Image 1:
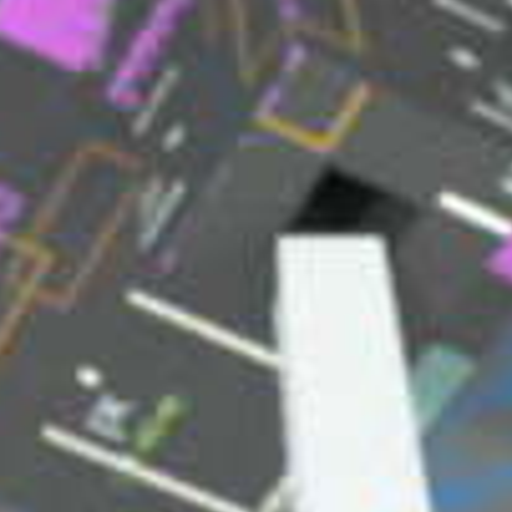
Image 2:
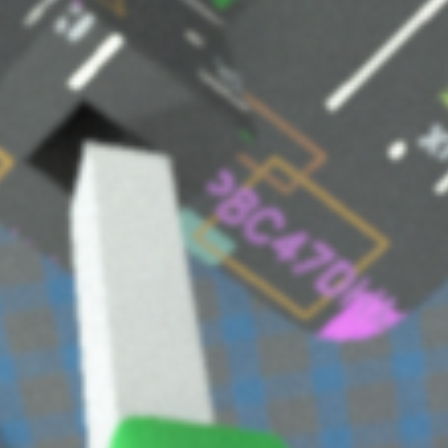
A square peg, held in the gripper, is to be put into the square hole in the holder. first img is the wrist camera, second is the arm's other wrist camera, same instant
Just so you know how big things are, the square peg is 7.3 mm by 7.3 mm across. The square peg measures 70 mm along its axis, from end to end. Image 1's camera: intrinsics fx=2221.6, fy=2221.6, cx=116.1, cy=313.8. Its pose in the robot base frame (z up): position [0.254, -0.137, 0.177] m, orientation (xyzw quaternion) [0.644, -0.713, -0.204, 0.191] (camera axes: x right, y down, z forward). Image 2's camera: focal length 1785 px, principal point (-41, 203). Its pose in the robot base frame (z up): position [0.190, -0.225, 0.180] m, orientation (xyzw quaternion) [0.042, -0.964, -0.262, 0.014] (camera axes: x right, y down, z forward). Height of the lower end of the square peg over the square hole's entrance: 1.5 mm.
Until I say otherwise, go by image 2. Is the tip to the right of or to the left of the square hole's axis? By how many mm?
right, 2.4 mm

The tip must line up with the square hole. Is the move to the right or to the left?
left

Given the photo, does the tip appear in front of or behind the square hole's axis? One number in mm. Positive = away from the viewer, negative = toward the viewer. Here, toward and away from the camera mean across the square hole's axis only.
2.5

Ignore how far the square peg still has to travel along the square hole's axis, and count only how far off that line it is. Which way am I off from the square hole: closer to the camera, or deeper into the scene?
Deeper into the scene.

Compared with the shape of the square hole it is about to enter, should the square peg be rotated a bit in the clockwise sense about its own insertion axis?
Yes

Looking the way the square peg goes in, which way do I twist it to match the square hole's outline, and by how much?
Clockwise, 29°

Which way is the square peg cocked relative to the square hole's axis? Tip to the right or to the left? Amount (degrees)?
right, 1°
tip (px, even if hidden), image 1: (327, 279)
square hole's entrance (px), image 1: (347, 231)
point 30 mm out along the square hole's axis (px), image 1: (394, 475)
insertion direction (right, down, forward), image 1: [-0.01, -0.54, 0.84]
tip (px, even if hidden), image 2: (119, 182)
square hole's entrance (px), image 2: (88, 155)
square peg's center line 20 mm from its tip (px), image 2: (134, 306)
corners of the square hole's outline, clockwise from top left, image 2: (83, 98), (152, 149), (92, 210), (24, 161)
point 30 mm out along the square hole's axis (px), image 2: (114, 341)
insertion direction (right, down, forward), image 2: [-0.01, -0.51, 0.86]
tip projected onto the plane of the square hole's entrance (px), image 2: (117, 174)
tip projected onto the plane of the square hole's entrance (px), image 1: (325, 268)
